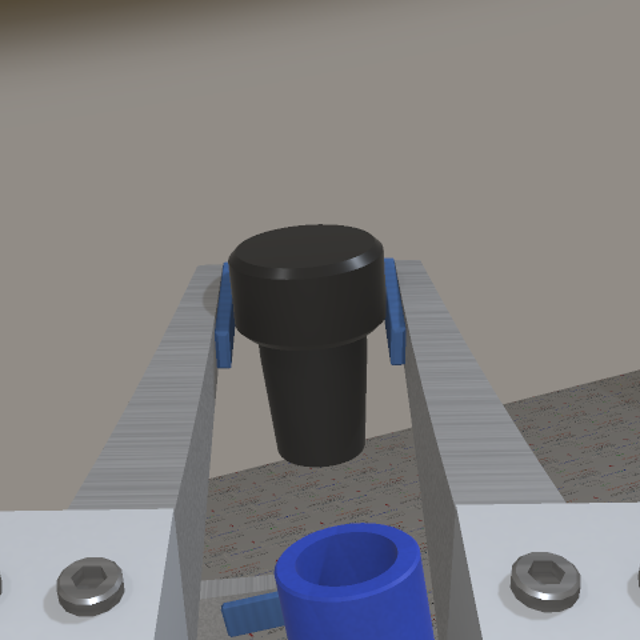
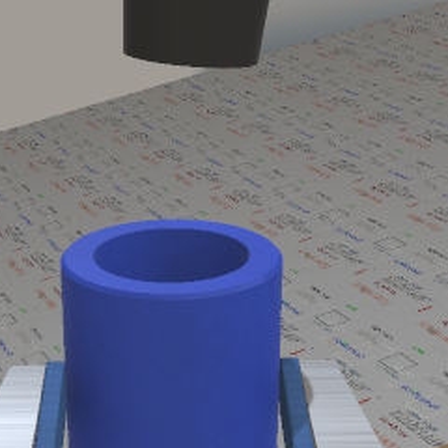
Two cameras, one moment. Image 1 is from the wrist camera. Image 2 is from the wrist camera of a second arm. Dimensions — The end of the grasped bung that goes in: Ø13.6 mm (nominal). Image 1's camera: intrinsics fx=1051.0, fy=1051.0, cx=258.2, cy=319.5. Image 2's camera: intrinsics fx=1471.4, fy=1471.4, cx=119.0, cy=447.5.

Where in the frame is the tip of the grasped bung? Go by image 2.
[190, 57]

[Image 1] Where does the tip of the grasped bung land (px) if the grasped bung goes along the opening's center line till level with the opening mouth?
[343, 565]

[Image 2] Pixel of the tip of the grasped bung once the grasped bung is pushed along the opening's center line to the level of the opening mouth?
[190, 255]

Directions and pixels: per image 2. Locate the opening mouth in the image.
[171, 254]

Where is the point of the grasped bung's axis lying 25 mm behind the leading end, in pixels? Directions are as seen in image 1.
[306, 265]

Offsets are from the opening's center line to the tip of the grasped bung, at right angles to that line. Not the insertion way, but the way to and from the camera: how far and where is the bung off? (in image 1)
2 mm too close to the camera

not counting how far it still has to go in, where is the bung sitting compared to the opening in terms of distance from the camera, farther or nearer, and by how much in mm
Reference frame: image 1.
nearer, 2 mm

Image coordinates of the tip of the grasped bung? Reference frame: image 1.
[321, 445]

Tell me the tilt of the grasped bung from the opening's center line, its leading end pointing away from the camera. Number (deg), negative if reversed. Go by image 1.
+5

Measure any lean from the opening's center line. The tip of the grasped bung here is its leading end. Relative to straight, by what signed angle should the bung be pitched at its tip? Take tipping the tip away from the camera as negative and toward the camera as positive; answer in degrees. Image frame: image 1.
+5°

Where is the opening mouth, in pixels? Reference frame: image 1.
[346, 558]

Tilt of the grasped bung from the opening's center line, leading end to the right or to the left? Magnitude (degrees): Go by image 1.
Left, 5 degrees

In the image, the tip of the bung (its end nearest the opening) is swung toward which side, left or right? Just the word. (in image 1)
left

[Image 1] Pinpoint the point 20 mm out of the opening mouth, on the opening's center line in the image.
[321, 425]

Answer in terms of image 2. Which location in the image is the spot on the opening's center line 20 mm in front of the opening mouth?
[169, 31]

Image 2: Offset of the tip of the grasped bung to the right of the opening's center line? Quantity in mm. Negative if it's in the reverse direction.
+2

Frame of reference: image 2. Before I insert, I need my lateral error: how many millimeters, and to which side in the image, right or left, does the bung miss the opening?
2 mm, right
